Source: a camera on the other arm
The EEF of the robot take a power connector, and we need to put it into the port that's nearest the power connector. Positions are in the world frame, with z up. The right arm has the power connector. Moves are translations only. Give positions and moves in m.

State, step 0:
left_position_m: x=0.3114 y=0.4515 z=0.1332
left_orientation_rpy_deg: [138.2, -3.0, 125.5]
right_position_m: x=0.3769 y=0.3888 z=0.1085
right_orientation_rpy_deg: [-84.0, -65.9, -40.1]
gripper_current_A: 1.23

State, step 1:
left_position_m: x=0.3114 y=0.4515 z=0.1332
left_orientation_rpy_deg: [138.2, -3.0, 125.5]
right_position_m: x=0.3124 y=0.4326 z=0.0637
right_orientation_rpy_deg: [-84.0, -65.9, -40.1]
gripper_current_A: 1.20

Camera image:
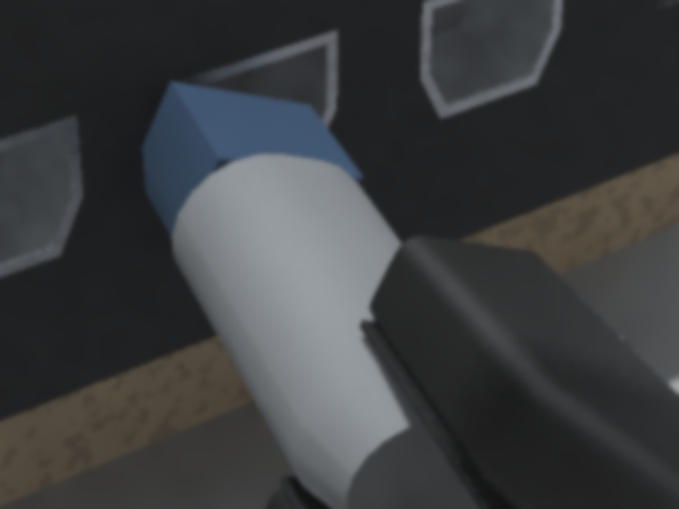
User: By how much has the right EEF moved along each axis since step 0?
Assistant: x=-0.0645 y=0.0438 z=-0.0448
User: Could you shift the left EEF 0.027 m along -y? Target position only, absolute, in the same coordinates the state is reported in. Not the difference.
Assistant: x=0.3114 y=0.4245 z=0.1332
